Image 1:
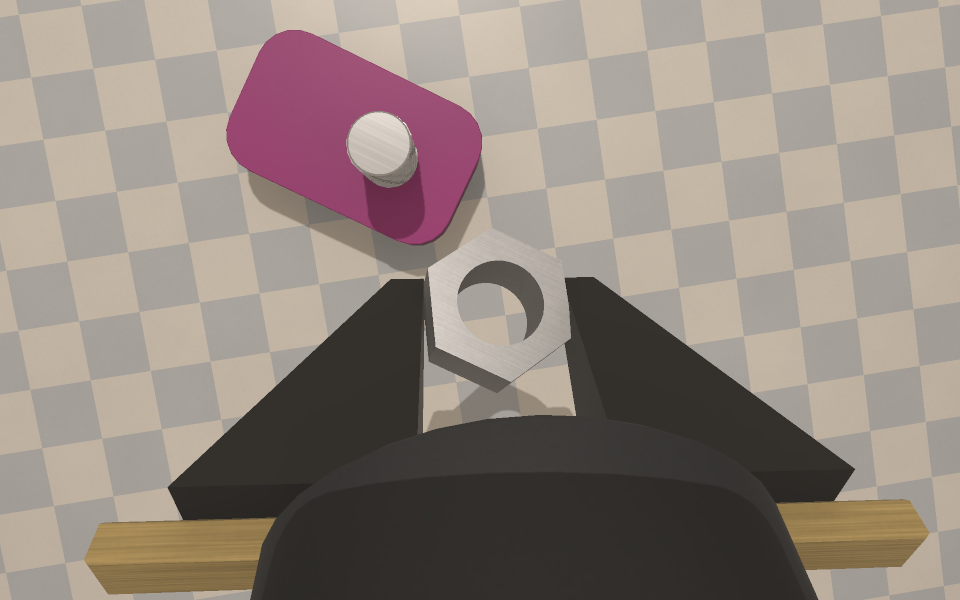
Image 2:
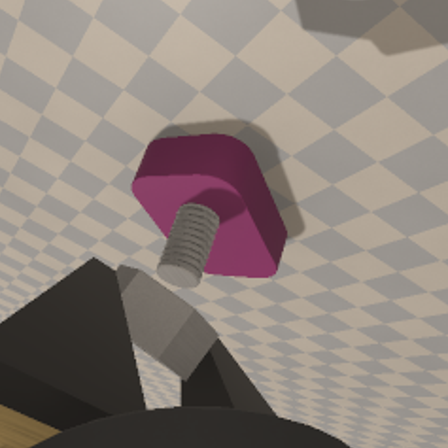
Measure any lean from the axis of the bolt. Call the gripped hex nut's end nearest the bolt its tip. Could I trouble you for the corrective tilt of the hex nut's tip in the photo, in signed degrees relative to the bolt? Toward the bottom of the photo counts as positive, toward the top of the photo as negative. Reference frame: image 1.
-20.1°
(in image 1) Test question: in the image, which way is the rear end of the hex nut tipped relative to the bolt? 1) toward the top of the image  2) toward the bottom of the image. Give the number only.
1
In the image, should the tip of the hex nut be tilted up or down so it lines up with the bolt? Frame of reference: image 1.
up
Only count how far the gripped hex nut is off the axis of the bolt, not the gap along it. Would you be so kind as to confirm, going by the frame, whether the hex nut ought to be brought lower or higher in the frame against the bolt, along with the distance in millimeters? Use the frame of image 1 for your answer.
Higher, 40.0 mm
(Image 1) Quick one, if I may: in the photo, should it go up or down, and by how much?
Up, 40.0 mm
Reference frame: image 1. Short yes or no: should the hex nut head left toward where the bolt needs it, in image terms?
Yes
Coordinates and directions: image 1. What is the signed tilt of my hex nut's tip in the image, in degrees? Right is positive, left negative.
-7.7°
